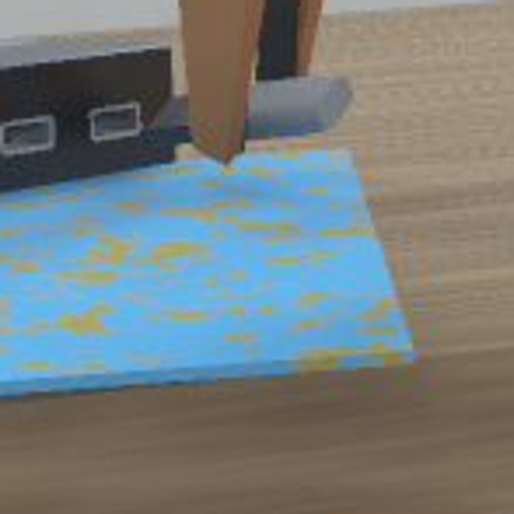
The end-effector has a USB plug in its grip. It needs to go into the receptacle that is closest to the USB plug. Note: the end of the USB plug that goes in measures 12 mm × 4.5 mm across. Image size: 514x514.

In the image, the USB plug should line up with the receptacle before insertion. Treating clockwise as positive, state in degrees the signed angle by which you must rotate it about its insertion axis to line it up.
+29°
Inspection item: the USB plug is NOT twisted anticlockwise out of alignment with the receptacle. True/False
False
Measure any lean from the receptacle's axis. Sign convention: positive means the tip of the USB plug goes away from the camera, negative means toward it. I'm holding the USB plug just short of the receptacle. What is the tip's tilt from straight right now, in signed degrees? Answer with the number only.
-6
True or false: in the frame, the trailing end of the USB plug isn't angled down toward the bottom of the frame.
True
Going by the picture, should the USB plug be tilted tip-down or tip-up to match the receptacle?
tip-up
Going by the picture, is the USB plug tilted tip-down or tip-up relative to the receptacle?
tip-down
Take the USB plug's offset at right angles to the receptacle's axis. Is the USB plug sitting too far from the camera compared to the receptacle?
Yes
